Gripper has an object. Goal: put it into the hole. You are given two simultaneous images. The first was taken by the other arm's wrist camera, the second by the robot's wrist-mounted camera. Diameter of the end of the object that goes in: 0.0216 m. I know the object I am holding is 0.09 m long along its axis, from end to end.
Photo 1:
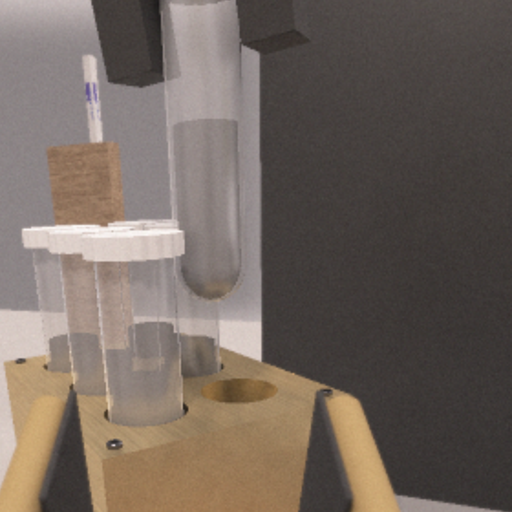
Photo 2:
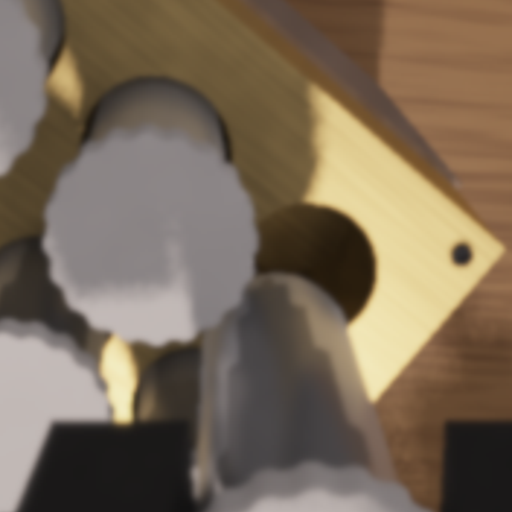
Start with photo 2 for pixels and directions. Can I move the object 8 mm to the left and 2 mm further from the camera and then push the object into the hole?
Not yet. That move goes the wrong way. Swing the object's back end 4° further from the camera, pivoting on its tip. Move the object 8 mm to the right and 2 mm further from the camera. Then push it straight in.

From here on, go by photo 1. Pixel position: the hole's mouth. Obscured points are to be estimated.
(238, 390)

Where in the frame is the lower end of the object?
(212, 301)

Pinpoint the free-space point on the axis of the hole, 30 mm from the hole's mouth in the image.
(236, 294)

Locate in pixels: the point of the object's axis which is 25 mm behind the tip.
(208, 215)

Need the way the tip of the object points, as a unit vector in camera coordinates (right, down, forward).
[0.05, 0.97, 0.26]

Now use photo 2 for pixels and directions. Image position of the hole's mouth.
(308, 273)

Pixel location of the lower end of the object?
(274, 329)

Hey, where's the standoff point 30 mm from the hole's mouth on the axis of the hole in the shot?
(327, 334)

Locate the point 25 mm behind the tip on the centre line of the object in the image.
(281, 383)

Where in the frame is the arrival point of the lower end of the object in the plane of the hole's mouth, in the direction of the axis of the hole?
(262, 272)

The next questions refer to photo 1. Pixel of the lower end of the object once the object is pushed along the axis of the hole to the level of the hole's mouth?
(215, 387)

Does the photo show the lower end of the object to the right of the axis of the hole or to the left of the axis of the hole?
left

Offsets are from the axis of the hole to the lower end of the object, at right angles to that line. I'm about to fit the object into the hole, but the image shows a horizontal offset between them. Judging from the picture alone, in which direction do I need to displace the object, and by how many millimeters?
Right, 7 mm.
